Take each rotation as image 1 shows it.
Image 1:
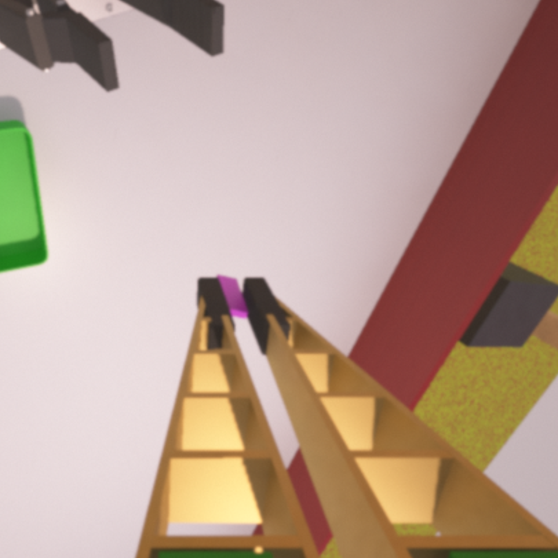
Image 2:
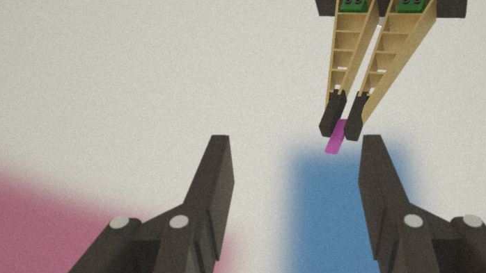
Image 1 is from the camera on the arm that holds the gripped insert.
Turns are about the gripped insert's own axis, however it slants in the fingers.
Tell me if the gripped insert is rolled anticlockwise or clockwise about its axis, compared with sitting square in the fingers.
clockwise
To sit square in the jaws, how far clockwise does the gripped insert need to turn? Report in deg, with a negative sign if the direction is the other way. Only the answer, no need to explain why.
-13
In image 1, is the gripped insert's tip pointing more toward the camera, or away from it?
away
